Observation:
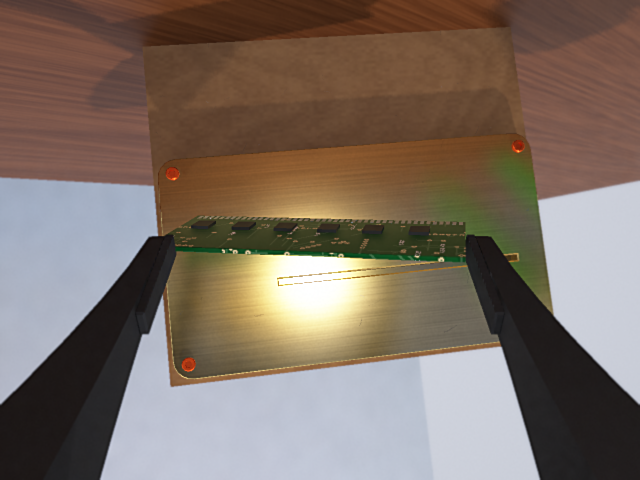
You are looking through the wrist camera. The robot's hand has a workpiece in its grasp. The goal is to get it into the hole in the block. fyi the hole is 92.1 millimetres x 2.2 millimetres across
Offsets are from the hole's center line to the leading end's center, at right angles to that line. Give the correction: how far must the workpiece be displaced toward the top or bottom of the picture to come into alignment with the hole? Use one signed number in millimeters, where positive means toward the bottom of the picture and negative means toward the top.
+14.8 mm

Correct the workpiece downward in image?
Yes

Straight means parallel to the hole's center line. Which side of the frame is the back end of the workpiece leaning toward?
Left

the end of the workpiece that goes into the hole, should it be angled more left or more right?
left

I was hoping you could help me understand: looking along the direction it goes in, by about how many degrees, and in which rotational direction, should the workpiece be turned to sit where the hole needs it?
5.3° counterclockwise

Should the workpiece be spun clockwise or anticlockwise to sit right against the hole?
anticlockwise

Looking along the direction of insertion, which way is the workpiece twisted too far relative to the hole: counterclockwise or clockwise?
clockwise

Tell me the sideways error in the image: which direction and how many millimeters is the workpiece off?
Left, 31.5 mm

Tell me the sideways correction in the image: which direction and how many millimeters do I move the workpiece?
Right, 31.5 mm

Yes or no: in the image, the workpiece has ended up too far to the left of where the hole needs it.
Yes

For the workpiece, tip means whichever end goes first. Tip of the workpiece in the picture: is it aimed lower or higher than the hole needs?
higher
